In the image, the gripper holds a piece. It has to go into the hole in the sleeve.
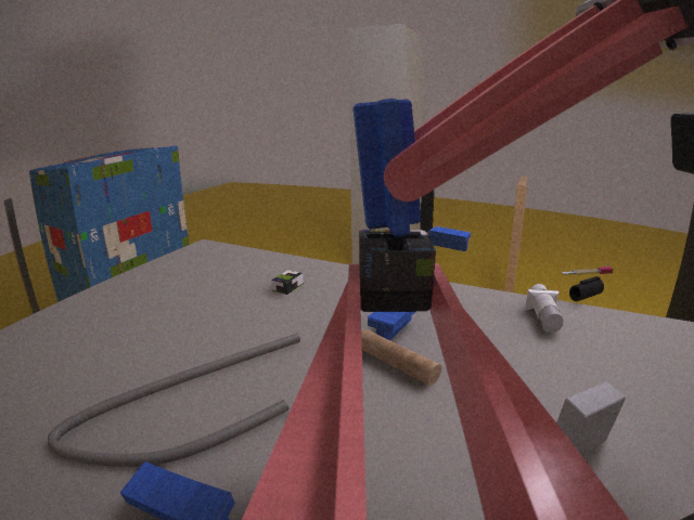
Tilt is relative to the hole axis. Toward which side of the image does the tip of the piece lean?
Right

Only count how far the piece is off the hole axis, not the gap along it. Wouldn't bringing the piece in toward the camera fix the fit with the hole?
No

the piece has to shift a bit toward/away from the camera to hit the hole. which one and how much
away, 2.1 mm
